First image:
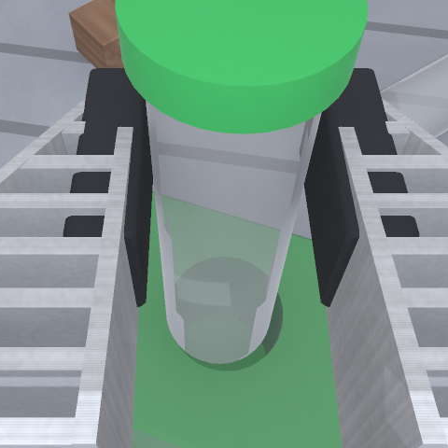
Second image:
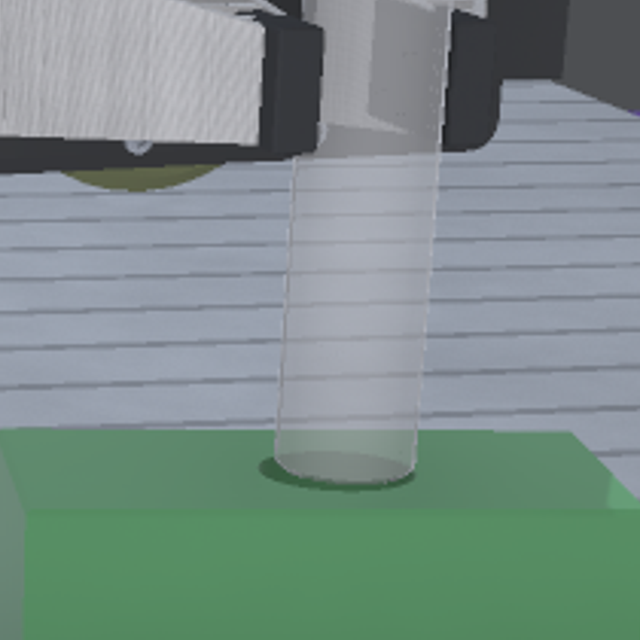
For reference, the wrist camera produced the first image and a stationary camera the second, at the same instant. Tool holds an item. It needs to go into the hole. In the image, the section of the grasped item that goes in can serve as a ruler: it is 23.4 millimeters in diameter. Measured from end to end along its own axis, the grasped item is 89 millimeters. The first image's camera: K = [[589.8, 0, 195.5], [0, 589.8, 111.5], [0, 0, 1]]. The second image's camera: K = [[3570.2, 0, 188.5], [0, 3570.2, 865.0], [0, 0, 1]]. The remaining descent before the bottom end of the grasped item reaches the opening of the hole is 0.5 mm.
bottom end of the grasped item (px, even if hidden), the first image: [218, 311]
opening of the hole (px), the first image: [225, 310]
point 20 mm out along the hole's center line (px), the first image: [228, 274]
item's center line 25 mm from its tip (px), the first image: [221, 260]
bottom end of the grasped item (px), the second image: [344, 466]
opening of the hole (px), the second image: [336, 470]
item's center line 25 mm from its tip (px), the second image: [354, 318]
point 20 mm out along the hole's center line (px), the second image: [343, 351]
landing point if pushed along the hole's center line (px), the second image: [343, 469]
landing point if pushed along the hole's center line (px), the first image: [218, 312]
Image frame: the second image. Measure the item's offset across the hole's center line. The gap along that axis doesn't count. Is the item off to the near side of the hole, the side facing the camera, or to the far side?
far
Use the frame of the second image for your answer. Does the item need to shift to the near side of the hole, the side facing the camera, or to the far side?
near
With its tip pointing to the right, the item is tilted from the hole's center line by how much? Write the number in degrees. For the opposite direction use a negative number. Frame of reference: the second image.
-1.0
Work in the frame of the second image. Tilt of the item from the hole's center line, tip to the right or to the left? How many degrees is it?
left, 1.0 degrees
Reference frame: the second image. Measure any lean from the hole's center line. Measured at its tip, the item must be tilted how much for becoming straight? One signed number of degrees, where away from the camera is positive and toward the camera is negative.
-1.8°
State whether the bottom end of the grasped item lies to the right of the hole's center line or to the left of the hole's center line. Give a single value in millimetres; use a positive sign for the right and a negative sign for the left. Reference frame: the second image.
1
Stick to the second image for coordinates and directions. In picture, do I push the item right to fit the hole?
No
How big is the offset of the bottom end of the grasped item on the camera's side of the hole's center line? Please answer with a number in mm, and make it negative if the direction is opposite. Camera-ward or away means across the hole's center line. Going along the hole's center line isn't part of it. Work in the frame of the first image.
1
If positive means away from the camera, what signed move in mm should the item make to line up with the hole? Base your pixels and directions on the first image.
+1 mm
